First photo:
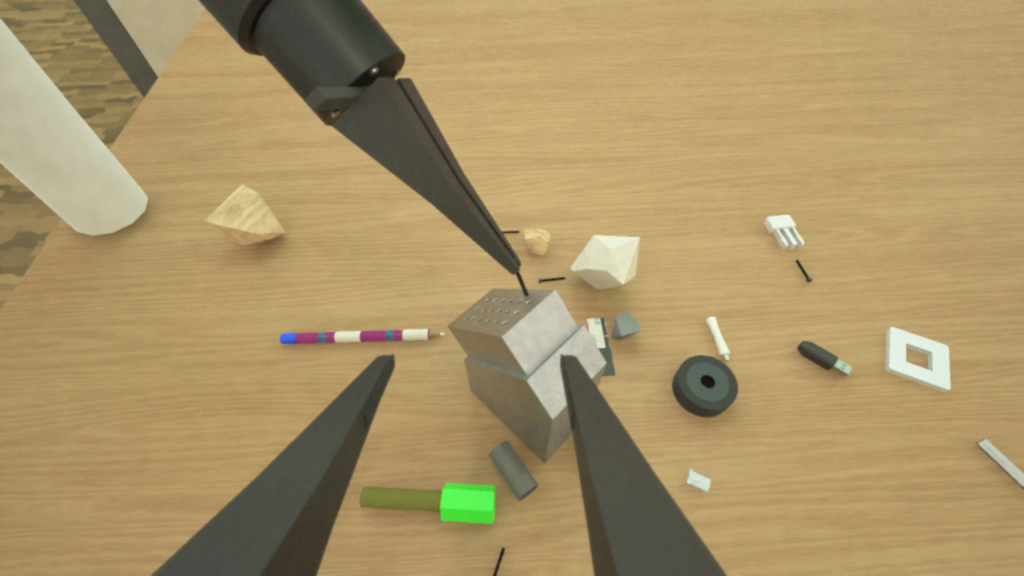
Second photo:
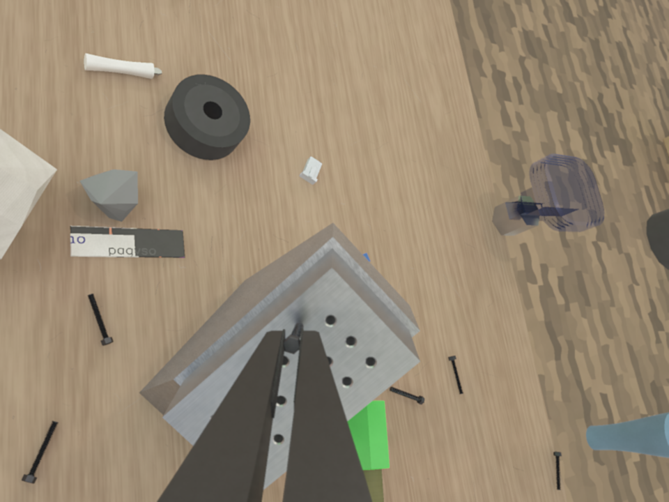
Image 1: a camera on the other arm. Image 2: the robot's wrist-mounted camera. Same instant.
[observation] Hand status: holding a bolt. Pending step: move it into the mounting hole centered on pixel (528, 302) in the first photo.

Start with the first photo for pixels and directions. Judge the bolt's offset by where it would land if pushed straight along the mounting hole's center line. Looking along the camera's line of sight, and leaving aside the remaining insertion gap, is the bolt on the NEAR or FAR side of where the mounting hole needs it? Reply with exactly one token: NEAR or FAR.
FAR

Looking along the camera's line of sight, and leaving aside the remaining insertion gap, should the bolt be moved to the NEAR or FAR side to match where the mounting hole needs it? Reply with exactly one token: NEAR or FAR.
NEAR

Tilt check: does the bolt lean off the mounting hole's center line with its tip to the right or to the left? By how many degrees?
left, 9 degrees

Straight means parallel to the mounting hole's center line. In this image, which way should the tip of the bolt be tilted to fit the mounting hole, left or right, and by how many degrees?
Right, 9 degrees
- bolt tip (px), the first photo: [526, 295]
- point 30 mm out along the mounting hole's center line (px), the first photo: [502, 260]
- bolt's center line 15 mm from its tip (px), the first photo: [518, 274]
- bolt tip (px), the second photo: [299, 326]
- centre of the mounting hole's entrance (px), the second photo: [330, 320]
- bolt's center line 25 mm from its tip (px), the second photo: [291, 345]
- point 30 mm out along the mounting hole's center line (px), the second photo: [329, 358]
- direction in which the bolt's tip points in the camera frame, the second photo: [0.02, -0.08, 1.00]
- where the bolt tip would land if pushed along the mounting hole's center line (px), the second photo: [299, 326]
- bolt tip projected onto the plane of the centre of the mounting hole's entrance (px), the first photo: [527, 296]
